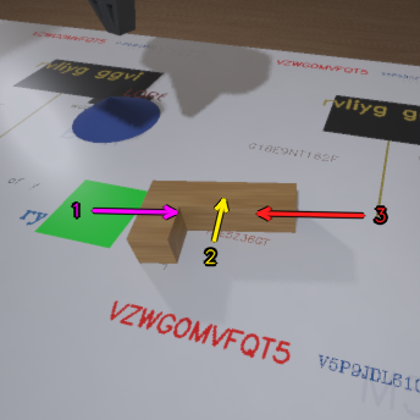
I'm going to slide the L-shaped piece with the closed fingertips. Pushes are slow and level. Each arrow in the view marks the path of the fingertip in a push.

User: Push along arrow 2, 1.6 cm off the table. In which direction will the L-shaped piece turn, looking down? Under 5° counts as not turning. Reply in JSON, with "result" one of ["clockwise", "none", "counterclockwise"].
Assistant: {"result": "counterclockwise"}
